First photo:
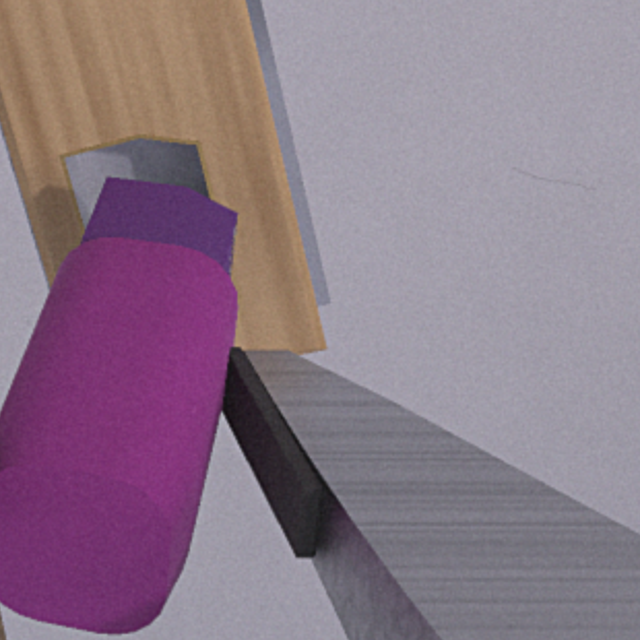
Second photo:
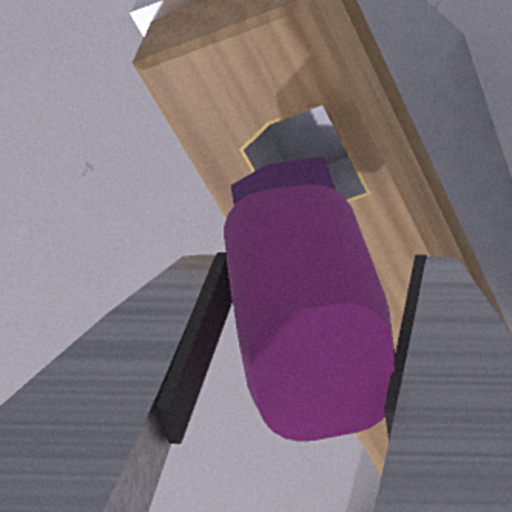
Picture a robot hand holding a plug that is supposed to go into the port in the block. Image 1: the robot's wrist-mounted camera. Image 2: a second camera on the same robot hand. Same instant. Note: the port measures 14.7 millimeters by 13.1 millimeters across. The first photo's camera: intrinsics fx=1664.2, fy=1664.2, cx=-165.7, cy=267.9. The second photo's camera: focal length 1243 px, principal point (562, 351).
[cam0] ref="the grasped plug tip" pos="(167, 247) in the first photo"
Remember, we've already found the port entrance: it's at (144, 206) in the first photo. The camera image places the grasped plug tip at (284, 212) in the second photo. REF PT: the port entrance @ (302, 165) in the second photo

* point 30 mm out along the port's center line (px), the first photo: (160, 338)
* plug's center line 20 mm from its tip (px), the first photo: (130, 363)
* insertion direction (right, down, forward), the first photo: [0.12, -0.42, 0.90]
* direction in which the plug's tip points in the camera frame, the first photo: [0.32, -0.52, 0.79]
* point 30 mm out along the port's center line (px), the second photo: (282, 284)
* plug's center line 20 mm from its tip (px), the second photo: (299, 273)
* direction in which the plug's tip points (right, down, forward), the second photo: [-0.28, -0.47, 0.84]
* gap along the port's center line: 11.6 mm
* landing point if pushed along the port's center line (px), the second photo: (291, 169)
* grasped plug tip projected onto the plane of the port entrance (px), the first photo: (161, 201)
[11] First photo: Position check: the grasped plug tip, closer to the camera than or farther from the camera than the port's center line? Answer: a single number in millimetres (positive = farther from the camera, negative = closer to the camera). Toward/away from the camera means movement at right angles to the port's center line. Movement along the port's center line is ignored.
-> -0.3
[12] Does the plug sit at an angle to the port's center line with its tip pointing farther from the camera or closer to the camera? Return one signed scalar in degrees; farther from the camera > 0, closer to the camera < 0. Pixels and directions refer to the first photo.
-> -5
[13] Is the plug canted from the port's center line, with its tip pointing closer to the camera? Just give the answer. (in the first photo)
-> yes
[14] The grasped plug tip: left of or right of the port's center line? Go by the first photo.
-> right
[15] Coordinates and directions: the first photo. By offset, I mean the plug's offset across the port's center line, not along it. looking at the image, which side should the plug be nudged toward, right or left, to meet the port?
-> left
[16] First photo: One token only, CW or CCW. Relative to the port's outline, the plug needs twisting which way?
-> CCW
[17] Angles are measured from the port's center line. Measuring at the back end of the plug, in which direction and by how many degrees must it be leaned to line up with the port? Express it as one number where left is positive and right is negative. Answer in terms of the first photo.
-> -13°
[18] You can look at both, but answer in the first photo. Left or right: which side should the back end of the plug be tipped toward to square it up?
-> Right
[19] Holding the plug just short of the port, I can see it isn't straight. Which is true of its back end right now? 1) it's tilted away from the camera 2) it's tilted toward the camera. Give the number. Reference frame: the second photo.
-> 2
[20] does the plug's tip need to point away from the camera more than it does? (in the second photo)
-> no
